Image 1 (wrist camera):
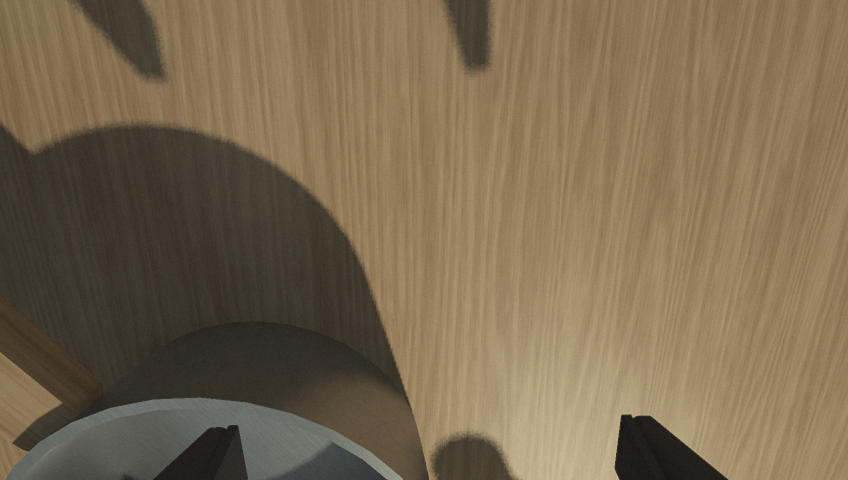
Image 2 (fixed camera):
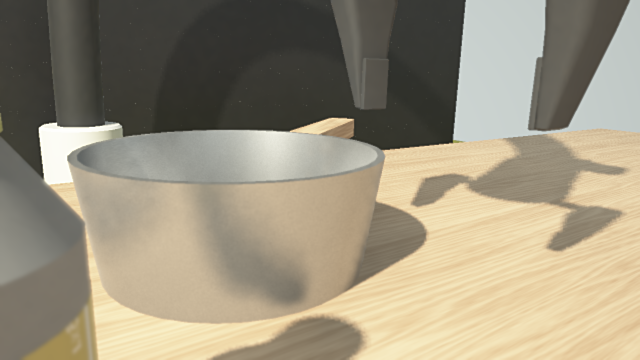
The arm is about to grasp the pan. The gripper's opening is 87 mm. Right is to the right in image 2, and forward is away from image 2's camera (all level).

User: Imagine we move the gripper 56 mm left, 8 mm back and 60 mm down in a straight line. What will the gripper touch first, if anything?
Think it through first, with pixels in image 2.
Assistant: Path of the gripper's tip: [443, 117] to [313, 250]
Height above the table: 73 mm to 13 mm
Nothing is in the way.
Answer: Nothing
